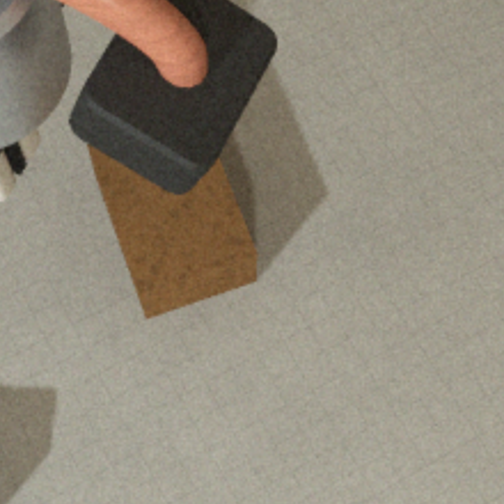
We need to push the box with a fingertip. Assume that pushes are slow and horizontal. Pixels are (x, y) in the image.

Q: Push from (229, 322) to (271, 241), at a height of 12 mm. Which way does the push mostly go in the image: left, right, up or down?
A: up

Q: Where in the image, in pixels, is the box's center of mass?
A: (172, 214)

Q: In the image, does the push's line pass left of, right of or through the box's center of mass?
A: Right of it

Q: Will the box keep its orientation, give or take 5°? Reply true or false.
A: false
